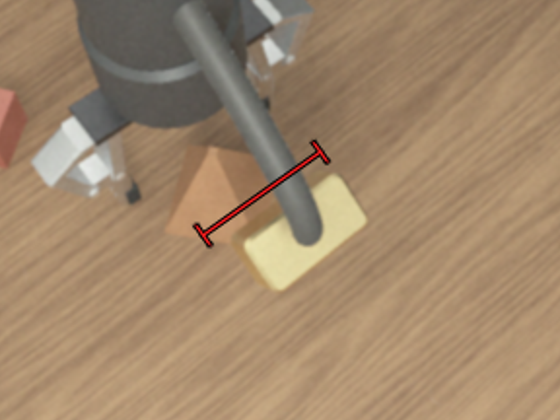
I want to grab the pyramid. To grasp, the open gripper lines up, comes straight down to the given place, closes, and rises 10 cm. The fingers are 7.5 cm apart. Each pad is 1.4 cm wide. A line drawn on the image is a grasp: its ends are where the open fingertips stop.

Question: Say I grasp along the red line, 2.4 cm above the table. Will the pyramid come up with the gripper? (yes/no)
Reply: no
